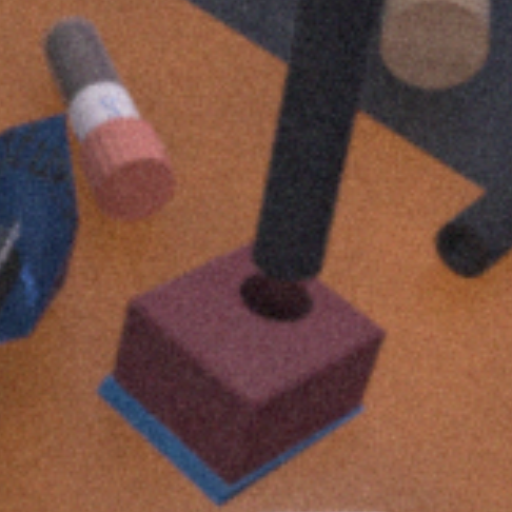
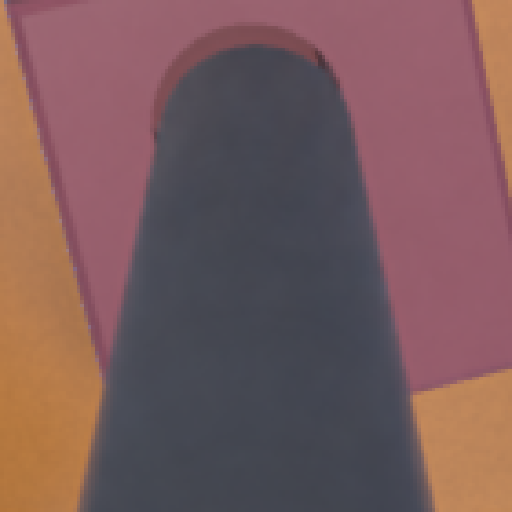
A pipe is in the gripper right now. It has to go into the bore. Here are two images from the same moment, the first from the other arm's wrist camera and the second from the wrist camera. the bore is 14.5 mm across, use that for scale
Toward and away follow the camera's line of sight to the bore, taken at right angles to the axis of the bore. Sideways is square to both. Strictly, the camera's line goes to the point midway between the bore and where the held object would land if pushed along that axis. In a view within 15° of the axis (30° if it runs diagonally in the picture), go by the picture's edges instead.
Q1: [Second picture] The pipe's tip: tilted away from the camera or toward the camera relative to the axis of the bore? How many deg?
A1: Away, 4.2°

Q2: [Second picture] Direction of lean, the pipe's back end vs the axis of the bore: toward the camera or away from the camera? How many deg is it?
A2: Toward, 4.2°

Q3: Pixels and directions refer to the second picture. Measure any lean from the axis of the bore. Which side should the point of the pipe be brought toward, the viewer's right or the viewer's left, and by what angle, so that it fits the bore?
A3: The viewer's left, 5.8°

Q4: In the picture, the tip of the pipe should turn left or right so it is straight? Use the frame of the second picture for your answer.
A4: left

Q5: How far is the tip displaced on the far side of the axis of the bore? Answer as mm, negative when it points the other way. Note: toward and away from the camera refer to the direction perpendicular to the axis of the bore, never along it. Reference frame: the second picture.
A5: -1

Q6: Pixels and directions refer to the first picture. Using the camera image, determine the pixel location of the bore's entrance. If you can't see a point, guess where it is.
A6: (276, 297)

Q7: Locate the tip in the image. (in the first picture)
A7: (286, 261)

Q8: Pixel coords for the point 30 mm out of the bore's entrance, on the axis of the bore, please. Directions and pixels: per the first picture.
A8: (312, 174)

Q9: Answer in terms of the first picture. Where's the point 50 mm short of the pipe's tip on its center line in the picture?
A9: (336, 21)

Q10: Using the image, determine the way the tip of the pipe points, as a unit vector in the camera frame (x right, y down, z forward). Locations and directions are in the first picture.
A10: [-0.09, 0.85, 0.52]

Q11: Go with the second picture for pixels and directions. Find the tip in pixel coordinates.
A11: (255, 140)

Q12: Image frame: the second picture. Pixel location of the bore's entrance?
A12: (249, 118)

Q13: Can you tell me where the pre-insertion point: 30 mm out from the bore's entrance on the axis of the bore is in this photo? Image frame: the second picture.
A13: (308, 238)

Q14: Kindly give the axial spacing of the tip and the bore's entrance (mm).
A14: 9 mm

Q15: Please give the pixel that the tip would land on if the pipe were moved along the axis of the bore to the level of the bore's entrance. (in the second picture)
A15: (241, 112)

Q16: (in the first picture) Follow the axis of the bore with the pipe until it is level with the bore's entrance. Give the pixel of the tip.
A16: (276, 294)
